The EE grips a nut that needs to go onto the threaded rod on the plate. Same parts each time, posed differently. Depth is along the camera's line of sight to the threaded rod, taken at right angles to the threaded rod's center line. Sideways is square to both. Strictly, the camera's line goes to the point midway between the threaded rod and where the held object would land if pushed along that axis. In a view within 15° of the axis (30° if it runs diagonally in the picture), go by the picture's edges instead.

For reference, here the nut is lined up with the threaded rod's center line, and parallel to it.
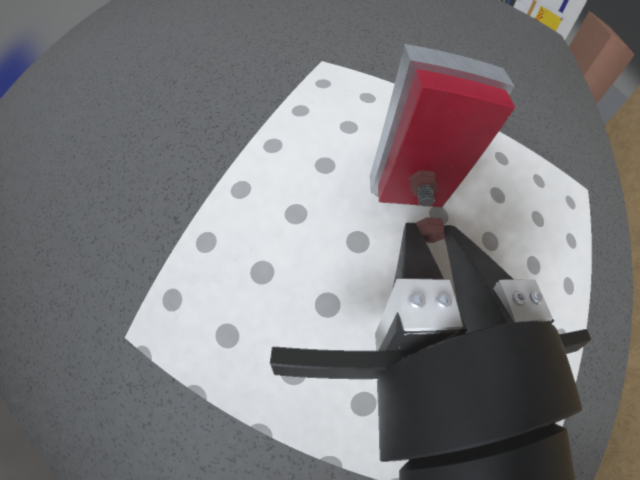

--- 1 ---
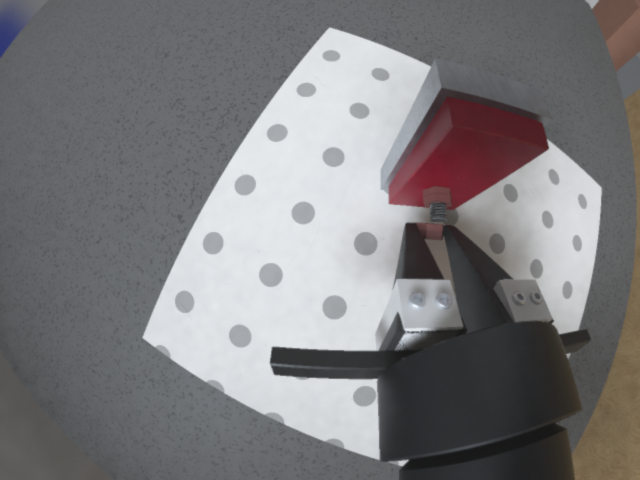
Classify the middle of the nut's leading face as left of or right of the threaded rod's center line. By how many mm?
4.1 mm left
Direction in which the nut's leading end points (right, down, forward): [0.07, -0.99, -0.10]

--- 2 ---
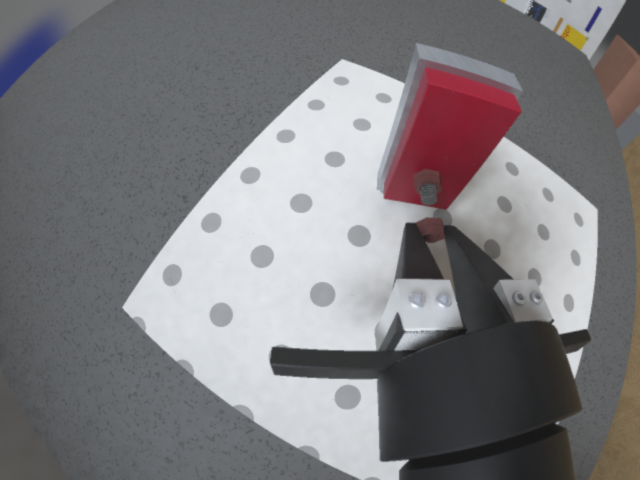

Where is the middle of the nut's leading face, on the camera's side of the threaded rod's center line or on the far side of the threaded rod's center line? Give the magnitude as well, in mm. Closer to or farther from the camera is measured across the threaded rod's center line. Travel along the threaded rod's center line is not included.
0.0 mm

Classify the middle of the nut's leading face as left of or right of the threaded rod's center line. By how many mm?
0.1 mm left
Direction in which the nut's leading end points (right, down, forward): [0.05, -0.93, 0.37]

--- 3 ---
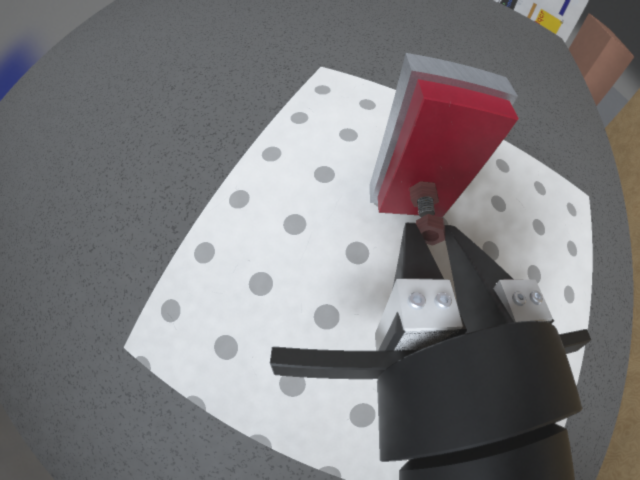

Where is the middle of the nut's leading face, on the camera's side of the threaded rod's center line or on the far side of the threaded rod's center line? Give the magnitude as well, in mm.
0.0 mm

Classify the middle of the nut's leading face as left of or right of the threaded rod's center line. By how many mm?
1.3 mm right
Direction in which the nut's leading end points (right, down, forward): [0.28, -0.80, 0.52]
